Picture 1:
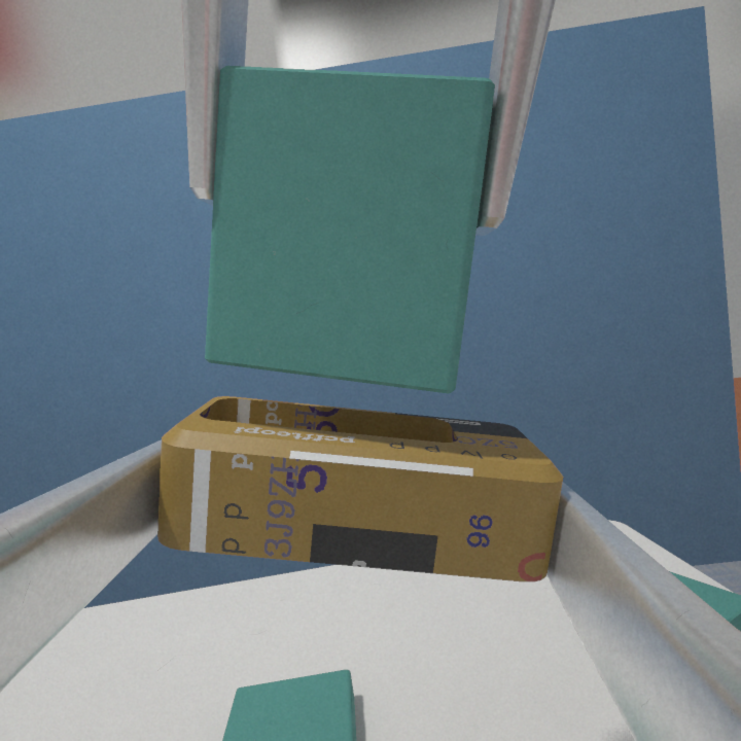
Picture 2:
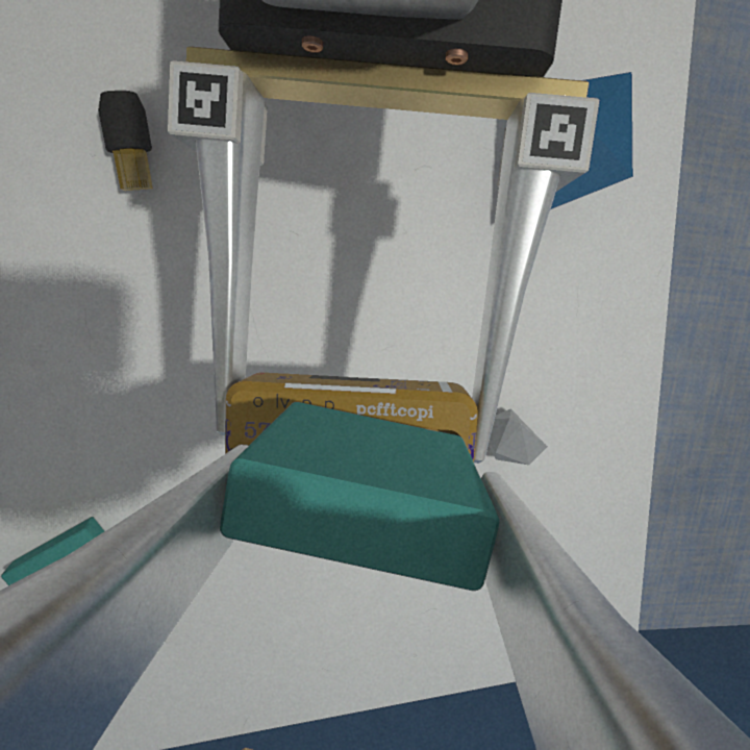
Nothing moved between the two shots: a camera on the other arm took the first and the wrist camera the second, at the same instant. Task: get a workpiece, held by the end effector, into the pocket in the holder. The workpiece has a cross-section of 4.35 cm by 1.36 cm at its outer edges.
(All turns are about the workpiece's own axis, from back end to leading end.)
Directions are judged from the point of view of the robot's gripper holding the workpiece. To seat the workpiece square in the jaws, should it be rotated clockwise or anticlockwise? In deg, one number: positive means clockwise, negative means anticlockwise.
-6

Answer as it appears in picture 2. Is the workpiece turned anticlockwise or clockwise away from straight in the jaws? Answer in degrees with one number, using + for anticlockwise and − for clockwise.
-6

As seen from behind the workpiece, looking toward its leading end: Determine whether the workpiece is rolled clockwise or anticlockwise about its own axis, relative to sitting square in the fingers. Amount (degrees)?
6 deg clockwise
